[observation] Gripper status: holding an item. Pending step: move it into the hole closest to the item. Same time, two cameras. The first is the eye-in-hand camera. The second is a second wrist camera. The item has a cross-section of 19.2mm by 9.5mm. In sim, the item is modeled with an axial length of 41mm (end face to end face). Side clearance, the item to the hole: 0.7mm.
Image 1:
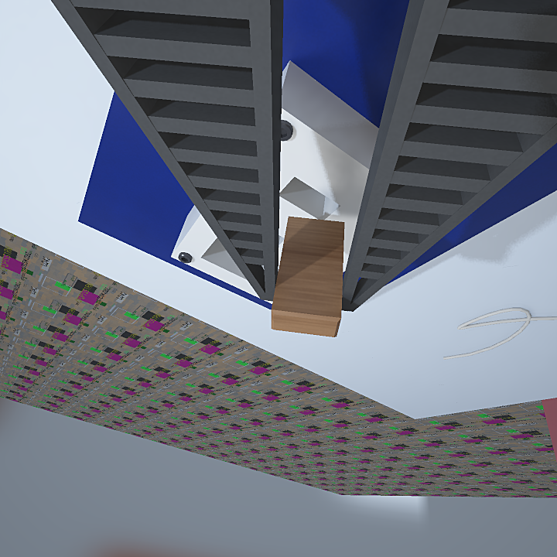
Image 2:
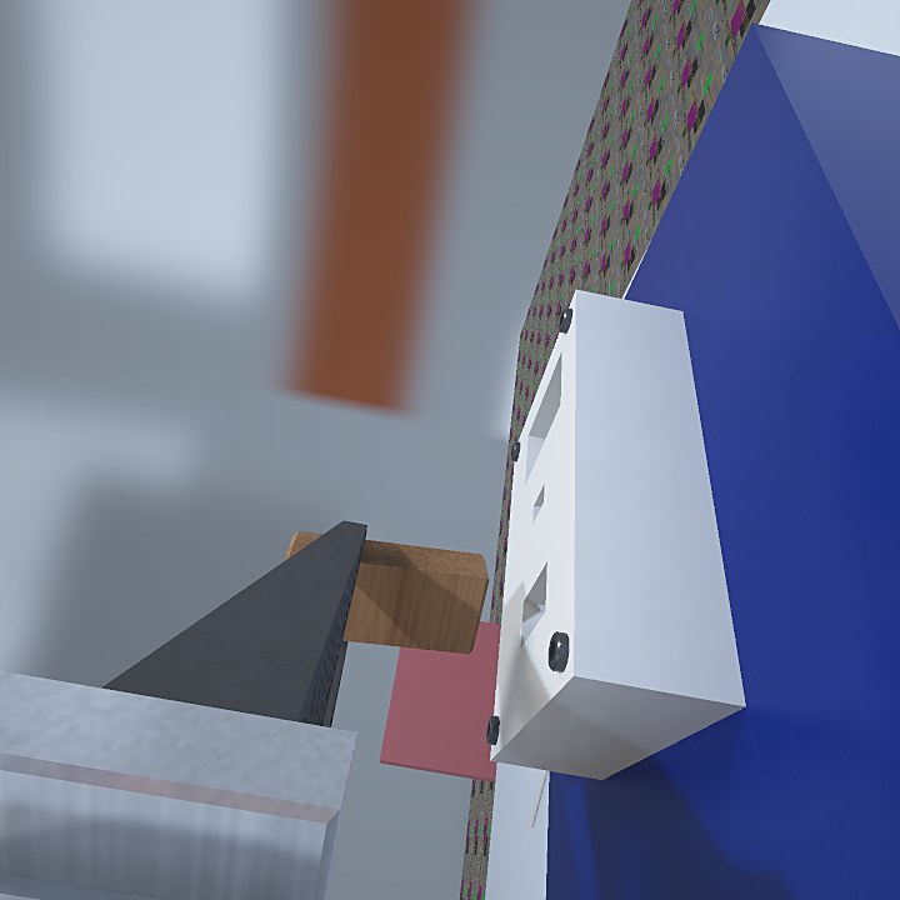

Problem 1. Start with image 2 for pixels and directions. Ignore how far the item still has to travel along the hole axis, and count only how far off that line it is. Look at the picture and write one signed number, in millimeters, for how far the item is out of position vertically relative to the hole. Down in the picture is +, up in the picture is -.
+2 mm
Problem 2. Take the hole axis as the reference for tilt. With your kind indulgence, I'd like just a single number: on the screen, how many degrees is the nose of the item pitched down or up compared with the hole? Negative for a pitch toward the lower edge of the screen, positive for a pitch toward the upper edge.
+3°
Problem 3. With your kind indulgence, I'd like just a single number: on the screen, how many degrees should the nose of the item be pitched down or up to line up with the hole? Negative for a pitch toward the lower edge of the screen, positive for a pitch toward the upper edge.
-3°
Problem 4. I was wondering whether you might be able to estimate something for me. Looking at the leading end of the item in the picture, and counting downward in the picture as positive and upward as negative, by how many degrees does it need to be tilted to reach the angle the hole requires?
+3°
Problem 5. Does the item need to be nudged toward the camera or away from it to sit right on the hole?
Toward it
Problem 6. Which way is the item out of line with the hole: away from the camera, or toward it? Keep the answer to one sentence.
It is out of line away from the camera.
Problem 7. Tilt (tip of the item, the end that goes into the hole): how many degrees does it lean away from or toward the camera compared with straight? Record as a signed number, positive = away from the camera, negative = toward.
4°
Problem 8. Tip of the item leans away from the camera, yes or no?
Yes
